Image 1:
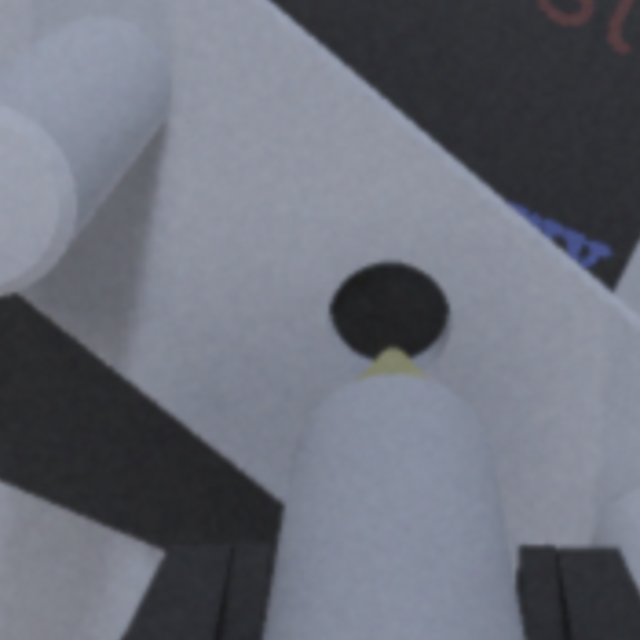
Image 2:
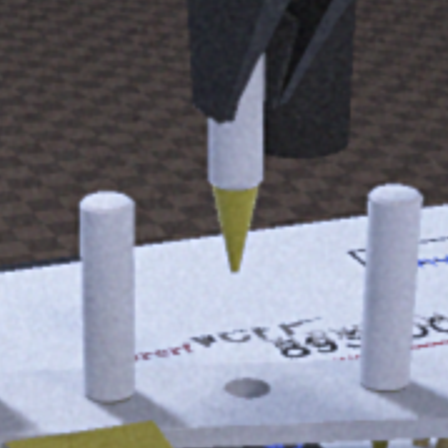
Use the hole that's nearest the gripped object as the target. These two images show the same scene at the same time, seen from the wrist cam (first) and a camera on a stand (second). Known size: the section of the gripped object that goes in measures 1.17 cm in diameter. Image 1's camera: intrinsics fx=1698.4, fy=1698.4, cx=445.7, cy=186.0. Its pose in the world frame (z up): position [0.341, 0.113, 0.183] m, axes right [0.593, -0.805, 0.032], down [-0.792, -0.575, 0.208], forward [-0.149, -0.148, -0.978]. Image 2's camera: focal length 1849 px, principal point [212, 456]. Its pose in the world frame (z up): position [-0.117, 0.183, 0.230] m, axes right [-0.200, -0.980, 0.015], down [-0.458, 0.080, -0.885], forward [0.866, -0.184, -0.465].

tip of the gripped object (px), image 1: [393, 362]
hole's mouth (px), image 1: [389, 321]
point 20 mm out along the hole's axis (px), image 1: [389, 387]
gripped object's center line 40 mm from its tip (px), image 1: [393, 568]
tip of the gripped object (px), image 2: [234, 271]
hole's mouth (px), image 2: [247, 388]
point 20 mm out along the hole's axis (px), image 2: [249, 316]
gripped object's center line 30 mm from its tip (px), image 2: [235, 156]
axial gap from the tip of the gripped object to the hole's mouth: 30.4 mm
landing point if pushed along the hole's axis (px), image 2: [232, 381]
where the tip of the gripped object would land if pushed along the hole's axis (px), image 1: [392, 266]
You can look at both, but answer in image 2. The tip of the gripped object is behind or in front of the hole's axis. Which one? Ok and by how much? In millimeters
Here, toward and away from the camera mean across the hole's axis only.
behind, 3.9 mm
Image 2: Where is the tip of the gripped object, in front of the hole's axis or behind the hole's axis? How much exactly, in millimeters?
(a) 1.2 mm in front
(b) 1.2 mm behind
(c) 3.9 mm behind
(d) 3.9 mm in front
c
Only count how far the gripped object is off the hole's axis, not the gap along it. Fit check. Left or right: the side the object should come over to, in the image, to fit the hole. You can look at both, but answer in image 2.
Right
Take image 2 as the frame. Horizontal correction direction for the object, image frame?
right
